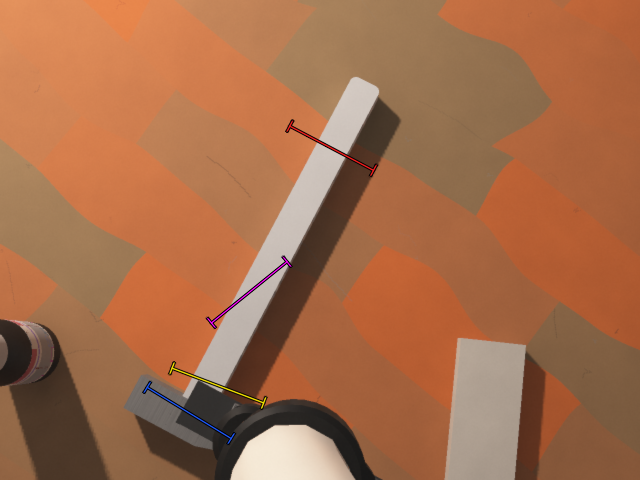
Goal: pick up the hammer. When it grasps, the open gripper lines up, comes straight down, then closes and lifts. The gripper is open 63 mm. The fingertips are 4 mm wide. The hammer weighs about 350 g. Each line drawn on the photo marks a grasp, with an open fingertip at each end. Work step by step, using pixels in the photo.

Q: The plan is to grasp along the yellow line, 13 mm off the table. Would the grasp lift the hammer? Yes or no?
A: Open fingertips: (172, 368) and (263, 402)
Way in: clear.
The fingers overlap it by 4 mm from their tips.
Width at the pads: 21 mm
Once gripped, the pads press on it about 5° from head-on.
Weight: about 350 g
Center of mass: (200, 390), 8 mm horizontally from the middle of where it's gripped
The pads can hold that.
Answer: Yes
